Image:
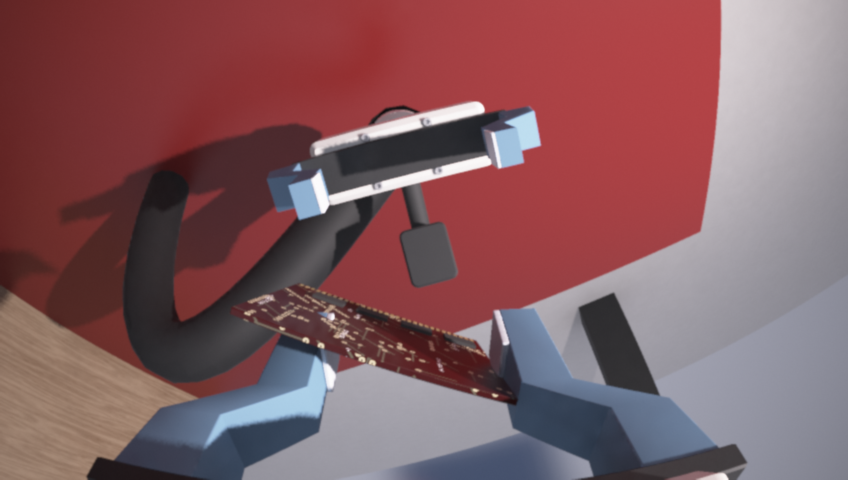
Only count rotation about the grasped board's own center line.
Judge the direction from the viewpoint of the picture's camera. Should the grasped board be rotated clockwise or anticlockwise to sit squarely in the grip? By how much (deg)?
19° anticlockwise
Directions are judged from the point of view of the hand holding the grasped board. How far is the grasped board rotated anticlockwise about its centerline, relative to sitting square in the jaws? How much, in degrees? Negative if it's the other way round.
-19
